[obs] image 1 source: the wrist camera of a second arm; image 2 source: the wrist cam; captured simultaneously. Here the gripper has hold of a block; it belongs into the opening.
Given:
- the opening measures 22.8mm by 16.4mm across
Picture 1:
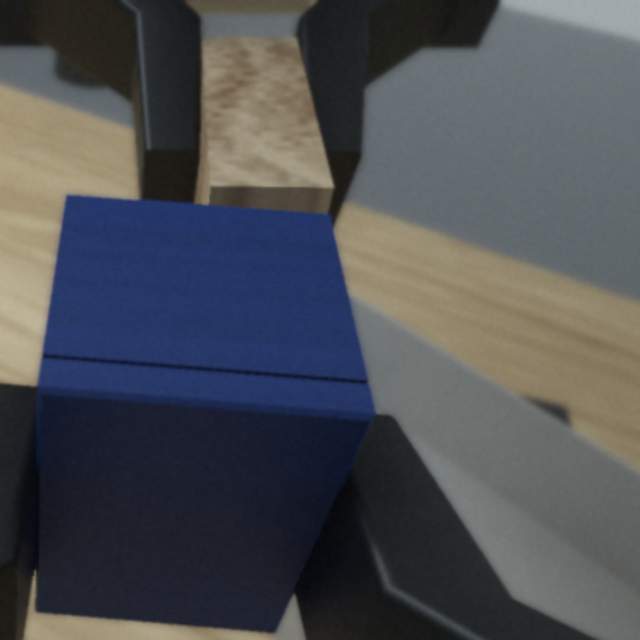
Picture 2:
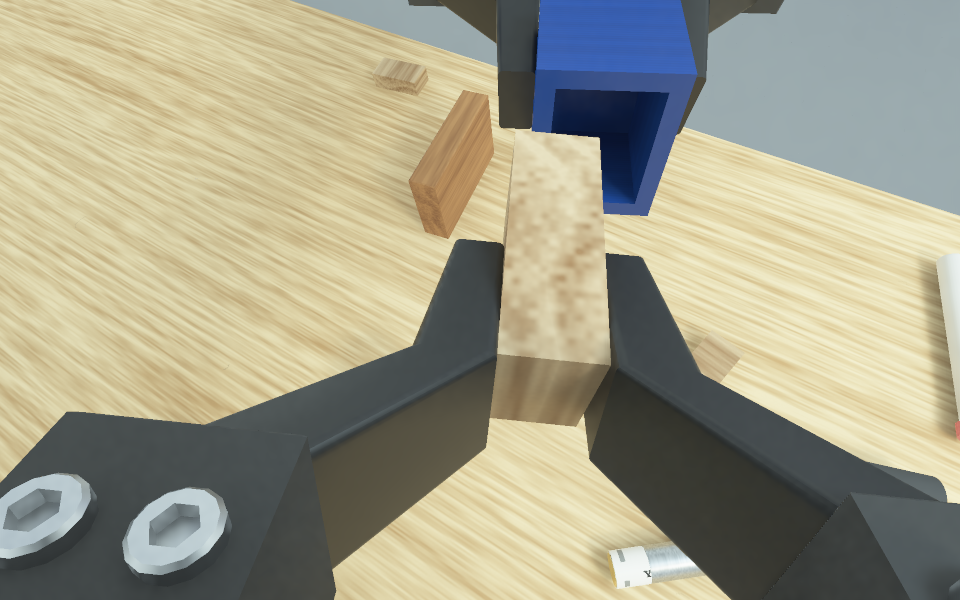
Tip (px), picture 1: [258, 266]
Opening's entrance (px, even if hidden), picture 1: [174, 335]
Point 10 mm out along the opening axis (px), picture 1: [174, 274]
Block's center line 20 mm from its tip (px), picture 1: [246, 167]
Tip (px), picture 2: [547, 182]
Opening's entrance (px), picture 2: [599, 152]
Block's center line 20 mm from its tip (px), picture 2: [544, 290]
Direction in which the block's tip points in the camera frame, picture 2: [0.09, -0.83, 0.55]
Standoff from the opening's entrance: 9.6 mm
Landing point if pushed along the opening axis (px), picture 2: [548, 139]
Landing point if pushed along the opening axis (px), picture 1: [265, 325]
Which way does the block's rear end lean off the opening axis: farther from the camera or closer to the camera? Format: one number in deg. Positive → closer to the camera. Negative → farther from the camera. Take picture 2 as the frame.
0
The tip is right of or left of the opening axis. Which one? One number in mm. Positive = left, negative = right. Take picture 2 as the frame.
8.0
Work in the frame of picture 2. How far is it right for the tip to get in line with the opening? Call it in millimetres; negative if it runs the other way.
8.0
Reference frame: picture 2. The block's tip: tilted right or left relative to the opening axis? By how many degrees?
0°
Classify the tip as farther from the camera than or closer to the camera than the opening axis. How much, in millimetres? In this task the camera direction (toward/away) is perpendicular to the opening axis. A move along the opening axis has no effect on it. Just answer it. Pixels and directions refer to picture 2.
3.2 mm closer
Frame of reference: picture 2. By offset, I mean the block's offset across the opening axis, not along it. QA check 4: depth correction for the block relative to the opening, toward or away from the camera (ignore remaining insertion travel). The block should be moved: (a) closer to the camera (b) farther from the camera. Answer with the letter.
b
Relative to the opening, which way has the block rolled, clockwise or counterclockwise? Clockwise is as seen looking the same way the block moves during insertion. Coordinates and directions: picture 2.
Clockwise
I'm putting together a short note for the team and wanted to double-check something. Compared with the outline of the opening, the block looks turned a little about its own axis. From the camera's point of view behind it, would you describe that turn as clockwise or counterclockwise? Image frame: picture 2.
Clockwise
